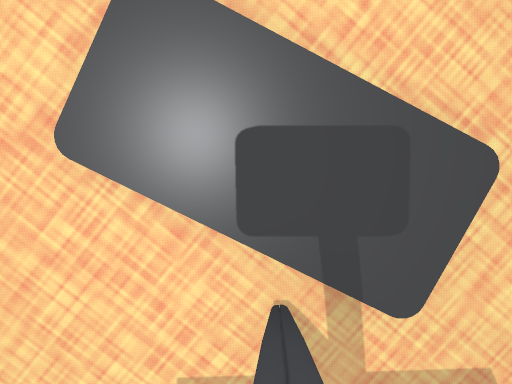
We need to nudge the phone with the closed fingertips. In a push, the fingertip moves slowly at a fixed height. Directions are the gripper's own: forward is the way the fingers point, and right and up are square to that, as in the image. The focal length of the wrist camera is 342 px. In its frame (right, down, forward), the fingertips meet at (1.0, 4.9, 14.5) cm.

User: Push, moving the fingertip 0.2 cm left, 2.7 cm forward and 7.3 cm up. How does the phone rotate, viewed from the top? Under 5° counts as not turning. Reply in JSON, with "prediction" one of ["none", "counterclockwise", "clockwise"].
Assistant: {"prediction": "none"}
